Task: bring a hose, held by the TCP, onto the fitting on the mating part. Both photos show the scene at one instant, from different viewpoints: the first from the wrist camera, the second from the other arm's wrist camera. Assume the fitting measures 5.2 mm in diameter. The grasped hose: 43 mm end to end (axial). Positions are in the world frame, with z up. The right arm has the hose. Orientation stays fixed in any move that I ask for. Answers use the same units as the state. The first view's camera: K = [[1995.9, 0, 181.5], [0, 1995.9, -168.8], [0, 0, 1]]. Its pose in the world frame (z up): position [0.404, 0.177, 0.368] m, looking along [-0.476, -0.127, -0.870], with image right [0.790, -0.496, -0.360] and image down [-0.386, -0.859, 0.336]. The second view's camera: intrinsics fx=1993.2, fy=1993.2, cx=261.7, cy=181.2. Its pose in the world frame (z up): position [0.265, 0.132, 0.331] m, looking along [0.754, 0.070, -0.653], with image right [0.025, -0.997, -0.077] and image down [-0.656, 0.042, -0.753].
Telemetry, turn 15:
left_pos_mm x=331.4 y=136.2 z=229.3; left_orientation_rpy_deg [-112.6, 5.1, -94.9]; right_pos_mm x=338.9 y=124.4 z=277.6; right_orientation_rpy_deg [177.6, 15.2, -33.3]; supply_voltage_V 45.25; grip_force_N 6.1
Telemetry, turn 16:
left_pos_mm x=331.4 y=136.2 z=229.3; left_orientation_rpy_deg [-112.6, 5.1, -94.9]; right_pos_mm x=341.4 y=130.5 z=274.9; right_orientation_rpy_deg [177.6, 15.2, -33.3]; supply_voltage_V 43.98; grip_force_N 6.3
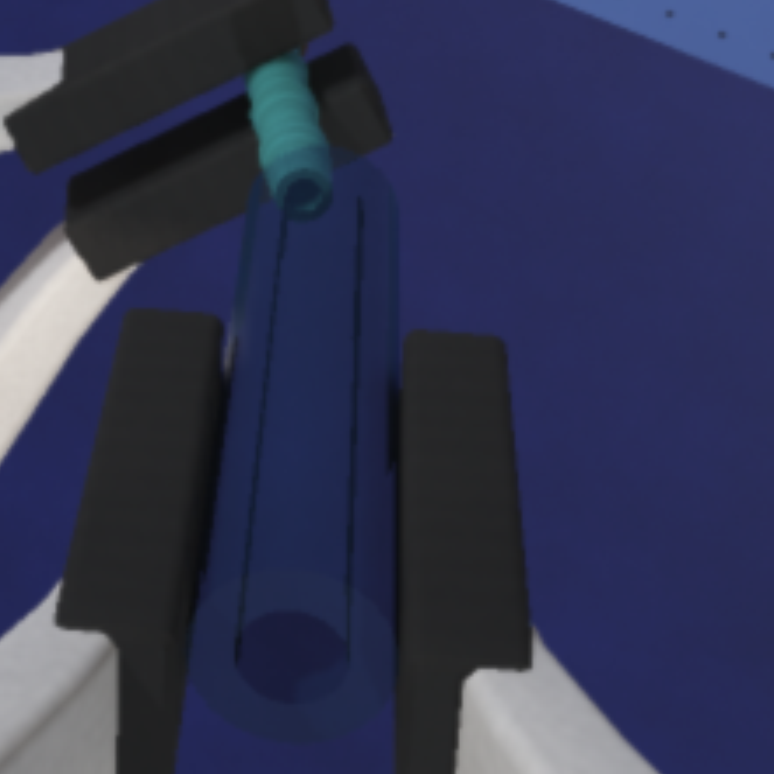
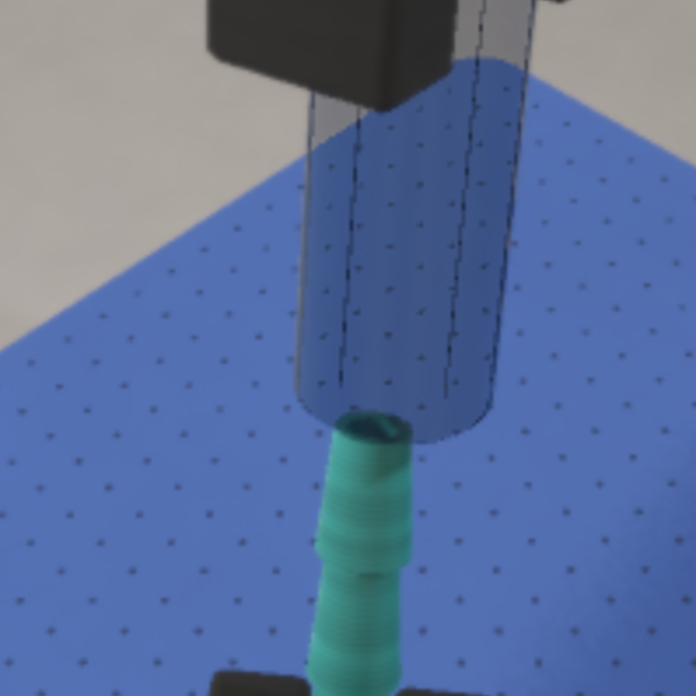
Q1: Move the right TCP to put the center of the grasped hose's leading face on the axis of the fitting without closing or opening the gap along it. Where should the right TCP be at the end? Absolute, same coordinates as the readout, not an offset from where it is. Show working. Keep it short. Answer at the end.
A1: Now at x=341.4 y=130.5 z=274.9
Move by x=-0.7 y=0.9 z=0.4
x: 341.4 - 0.7 = 340.7
y: 130.5 + 0.9 = 131.4
z: 274.9 + 0.4 = 275.3
So: x=340.7 y=131.4 z=275.3
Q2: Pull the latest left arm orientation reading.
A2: [-112.6, 5.1, -94.9]
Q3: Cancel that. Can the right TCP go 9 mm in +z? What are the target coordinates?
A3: x=341.4 y=130.5 z=283.9
